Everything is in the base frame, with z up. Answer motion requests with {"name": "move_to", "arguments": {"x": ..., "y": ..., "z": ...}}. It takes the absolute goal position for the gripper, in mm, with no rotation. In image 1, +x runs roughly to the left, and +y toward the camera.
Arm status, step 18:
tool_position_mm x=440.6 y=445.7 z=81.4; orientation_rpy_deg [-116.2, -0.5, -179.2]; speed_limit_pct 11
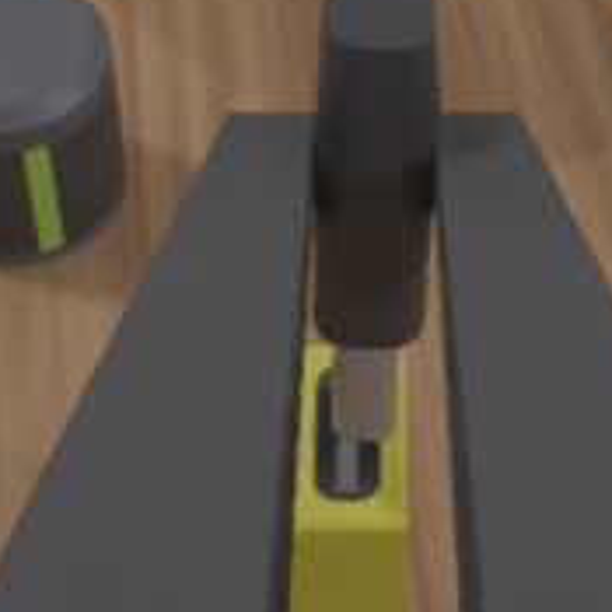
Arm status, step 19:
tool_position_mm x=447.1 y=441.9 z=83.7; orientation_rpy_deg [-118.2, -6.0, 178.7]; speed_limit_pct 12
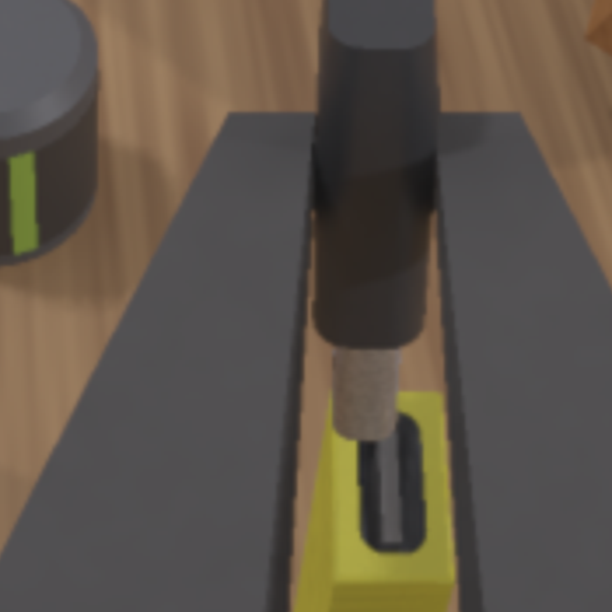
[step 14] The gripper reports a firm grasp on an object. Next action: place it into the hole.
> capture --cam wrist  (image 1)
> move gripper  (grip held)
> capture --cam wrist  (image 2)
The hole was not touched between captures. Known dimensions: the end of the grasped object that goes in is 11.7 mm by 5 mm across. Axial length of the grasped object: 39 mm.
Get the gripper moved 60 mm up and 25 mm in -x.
{"name": "move_to", "arguments": {"x": 422.1, "y": 441.9, "z": 143.7}}

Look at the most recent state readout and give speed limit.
12%
